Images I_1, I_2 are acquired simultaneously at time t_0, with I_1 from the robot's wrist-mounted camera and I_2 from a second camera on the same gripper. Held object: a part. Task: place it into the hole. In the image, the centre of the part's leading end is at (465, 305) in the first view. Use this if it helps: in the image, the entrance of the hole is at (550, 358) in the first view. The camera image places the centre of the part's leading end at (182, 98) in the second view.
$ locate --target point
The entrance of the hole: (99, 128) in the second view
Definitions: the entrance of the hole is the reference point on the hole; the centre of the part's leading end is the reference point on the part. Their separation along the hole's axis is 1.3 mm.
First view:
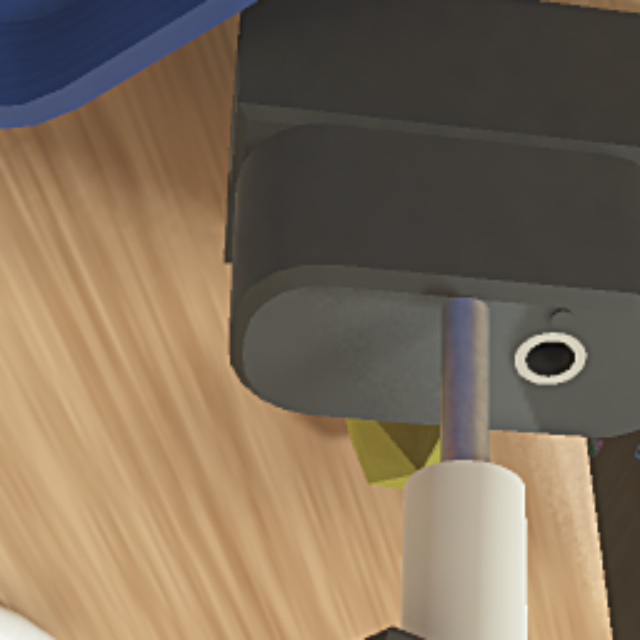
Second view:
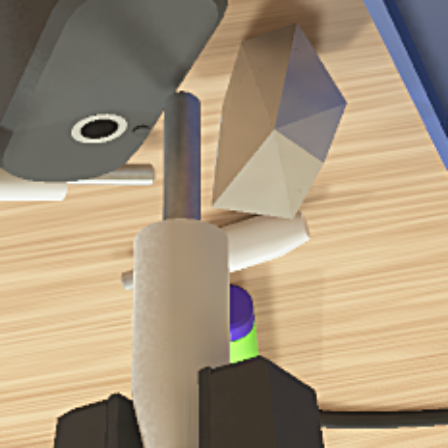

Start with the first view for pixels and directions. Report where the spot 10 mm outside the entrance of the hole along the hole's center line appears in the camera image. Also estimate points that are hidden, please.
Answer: (560, 441)

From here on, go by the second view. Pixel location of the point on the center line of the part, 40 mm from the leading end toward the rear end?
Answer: (181, 443)

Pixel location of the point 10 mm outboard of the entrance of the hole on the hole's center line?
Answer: (114, 207)

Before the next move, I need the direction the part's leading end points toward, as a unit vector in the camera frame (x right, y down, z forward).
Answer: [-0.01, -0.88, 0.47]

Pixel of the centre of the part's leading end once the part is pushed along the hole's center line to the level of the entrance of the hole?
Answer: (179, 88)

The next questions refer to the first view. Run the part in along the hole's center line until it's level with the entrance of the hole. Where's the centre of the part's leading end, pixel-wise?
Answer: (464, 294)

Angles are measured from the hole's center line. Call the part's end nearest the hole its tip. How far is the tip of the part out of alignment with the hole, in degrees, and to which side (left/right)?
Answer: 4 degrees, right

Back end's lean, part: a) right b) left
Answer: b

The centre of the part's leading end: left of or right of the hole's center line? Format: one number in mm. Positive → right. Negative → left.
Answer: -6.9

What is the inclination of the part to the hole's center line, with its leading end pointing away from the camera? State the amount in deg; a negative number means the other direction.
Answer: -12

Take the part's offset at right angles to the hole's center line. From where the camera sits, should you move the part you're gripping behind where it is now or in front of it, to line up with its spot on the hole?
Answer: Behind

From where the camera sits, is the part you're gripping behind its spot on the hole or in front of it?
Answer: In front
